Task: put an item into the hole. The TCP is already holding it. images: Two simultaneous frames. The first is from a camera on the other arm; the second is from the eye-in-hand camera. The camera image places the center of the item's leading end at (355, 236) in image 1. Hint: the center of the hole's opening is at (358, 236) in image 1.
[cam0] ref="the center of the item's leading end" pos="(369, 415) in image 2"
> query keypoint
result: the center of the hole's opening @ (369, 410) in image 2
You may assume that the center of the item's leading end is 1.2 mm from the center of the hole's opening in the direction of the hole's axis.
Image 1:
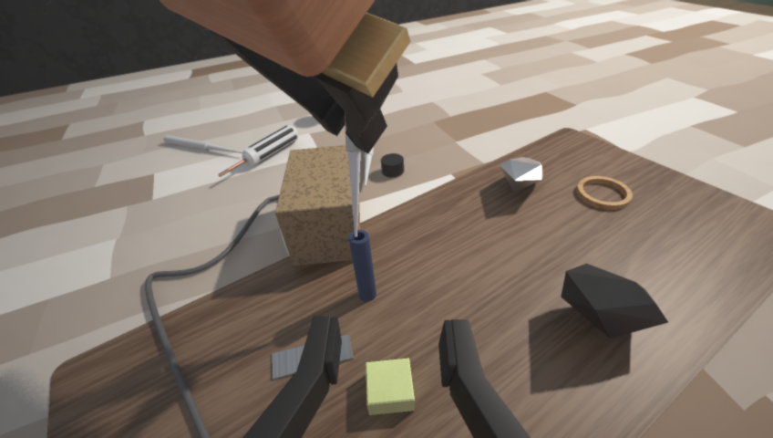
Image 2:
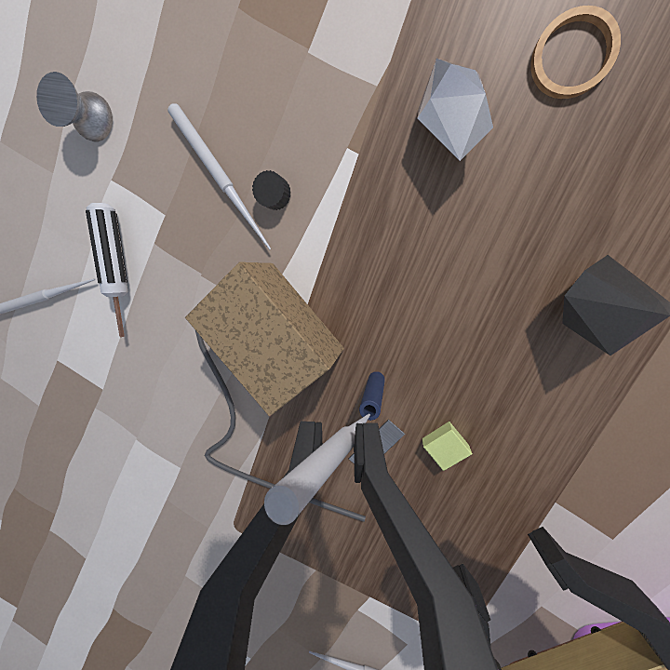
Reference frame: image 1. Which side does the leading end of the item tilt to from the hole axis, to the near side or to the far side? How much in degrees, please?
Near side, 14°

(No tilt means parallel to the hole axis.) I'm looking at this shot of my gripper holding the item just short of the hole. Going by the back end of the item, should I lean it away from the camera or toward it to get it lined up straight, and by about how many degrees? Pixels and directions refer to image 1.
Toward the camera, 14°

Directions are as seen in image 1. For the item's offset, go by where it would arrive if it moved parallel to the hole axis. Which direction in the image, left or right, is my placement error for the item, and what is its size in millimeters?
Left, 1.5 mm

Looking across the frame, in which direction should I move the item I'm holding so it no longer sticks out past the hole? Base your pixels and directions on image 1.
To the right.

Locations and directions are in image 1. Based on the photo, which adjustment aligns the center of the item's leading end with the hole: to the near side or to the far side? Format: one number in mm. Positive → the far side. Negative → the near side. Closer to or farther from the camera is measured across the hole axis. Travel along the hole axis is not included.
1.1

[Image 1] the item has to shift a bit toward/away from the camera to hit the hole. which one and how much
away, 1.1 mm

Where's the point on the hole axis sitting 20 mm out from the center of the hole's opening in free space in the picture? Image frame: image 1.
(354, 207)

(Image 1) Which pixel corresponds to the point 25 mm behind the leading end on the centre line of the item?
(355, 193)

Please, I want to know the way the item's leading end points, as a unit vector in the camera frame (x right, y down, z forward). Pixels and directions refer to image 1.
[-0.02, 0.90, 0.44]

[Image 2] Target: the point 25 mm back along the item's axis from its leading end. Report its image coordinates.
(359, 424)

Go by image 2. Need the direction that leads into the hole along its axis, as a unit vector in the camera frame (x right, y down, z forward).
[0.20, -0.20, 0.96]

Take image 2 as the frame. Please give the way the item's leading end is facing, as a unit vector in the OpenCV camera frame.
[0.27, 0.06, 0.96]

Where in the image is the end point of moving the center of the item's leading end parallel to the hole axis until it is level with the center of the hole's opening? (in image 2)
(369, 414)

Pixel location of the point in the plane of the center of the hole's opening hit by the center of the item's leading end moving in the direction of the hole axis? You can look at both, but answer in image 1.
(356, 238)

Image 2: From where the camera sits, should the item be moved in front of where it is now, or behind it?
in front
